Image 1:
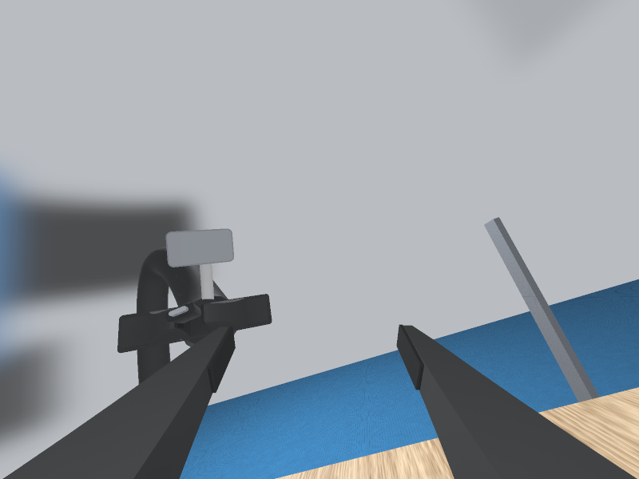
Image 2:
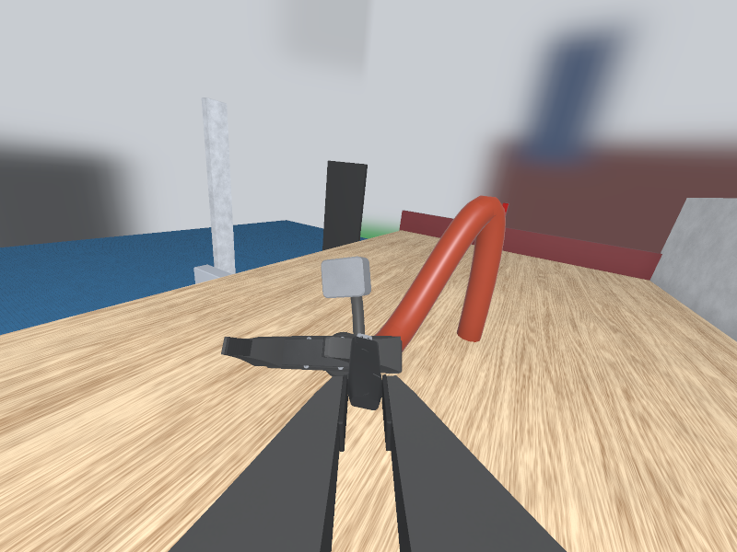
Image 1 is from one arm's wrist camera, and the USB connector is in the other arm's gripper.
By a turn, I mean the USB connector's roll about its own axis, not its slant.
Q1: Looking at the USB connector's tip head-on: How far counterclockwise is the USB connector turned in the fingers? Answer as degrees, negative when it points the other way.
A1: 16

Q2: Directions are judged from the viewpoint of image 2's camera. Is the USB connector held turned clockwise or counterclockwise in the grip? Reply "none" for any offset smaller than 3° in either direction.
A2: clockwise

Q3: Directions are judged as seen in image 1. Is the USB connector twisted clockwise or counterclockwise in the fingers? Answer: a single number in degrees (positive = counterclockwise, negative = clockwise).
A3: 16
